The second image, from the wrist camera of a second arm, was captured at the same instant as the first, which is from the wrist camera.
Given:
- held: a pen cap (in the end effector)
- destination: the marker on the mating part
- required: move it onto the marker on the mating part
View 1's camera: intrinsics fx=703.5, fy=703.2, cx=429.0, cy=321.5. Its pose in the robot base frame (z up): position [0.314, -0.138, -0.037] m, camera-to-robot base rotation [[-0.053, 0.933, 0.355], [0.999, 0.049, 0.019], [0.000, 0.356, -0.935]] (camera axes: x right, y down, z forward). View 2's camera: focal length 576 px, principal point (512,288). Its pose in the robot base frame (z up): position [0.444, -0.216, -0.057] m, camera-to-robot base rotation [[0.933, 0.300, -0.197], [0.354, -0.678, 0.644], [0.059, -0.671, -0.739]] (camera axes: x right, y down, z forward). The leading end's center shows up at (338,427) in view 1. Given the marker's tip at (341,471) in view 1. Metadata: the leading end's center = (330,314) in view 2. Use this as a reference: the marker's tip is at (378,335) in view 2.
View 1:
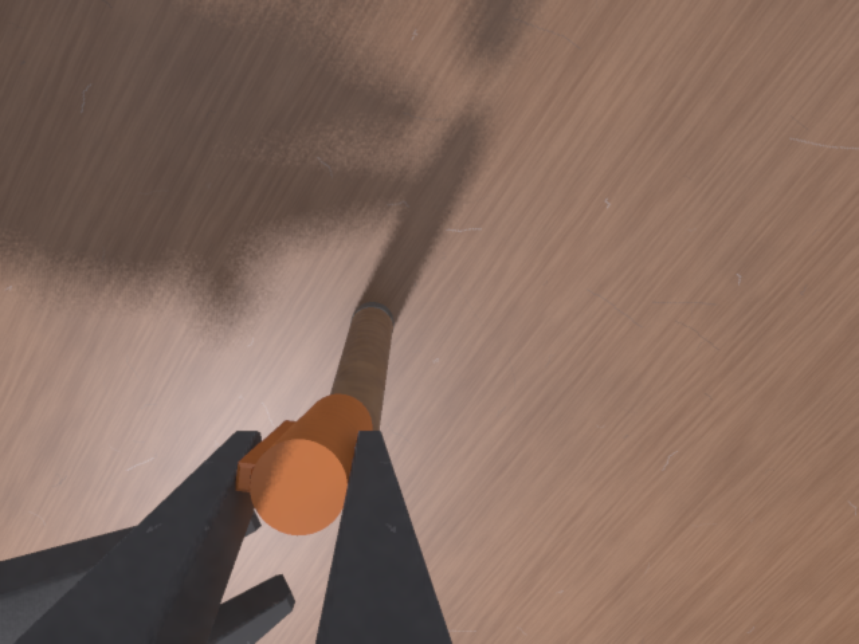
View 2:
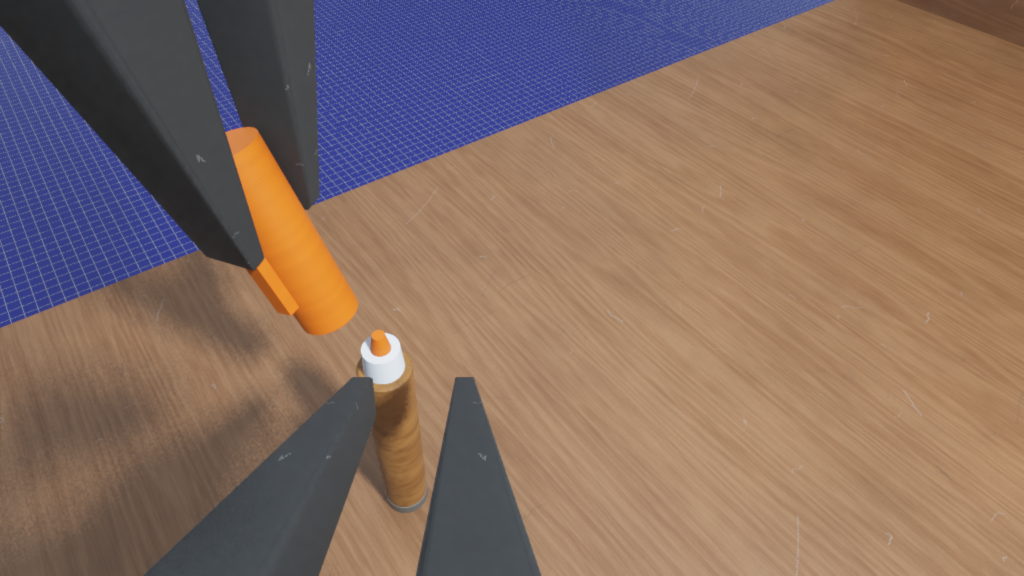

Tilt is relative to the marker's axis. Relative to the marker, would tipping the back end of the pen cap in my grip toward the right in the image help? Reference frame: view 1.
Yes
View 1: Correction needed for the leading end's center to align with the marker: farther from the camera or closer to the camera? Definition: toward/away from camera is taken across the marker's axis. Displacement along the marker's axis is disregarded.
farther
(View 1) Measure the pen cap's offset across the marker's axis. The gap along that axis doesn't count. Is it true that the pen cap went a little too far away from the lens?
No
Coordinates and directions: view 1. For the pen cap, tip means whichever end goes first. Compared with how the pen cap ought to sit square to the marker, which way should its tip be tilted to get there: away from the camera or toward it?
Toward it
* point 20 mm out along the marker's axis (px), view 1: (327,535)
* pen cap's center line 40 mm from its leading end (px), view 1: (301,483)
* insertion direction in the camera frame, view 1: [0.00, -0.36, 0.93]
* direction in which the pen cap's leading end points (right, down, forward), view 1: [0.00, -0.04, 1.00]
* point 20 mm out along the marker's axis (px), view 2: (366,272)
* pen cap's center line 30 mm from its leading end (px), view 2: (258,203)
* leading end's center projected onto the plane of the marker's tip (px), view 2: (332,320)
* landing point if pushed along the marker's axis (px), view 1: (340,421)
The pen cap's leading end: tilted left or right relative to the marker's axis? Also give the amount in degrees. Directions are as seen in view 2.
right, 14.4 degrees
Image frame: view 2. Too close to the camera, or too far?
Too far.
